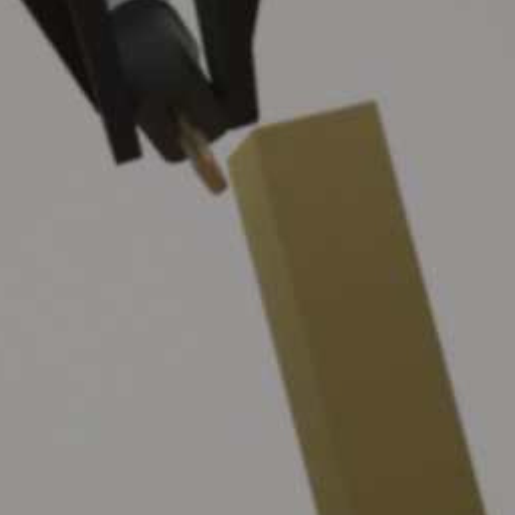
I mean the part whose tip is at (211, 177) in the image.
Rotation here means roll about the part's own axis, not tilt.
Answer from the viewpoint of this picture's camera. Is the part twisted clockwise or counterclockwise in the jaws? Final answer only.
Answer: counterclockwise
